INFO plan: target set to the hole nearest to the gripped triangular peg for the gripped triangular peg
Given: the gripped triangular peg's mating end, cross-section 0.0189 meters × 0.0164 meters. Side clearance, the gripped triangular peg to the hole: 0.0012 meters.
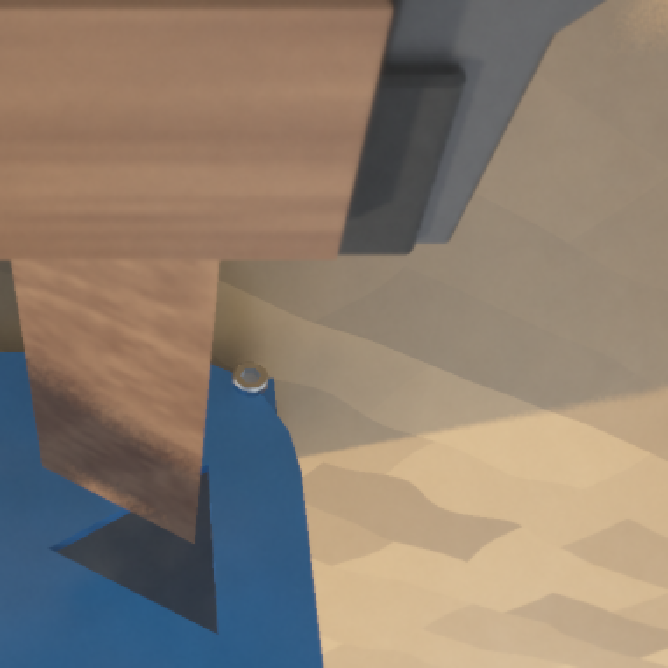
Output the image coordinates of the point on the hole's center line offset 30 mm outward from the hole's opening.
[162, 408]
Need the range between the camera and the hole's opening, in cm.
13.1 cm
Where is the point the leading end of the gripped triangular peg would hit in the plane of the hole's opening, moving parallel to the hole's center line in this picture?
[142, 534]
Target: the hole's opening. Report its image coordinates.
[158, 546]
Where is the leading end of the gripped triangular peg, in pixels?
[142, 466]
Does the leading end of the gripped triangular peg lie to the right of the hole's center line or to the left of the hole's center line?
left
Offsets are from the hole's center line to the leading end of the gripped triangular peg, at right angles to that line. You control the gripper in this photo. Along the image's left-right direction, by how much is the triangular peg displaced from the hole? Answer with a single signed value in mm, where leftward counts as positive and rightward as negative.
+2 mm
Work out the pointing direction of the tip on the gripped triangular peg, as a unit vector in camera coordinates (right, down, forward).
[0.00, 0.53, 0.85]
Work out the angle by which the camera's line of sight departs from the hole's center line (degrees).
27°
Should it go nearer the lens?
Yes
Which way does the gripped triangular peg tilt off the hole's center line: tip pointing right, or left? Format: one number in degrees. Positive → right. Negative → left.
0
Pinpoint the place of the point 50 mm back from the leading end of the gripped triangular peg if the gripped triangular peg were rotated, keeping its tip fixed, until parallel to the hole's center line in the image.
[142, 100]
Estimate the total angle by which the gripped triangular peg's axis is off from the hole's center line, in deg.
0°
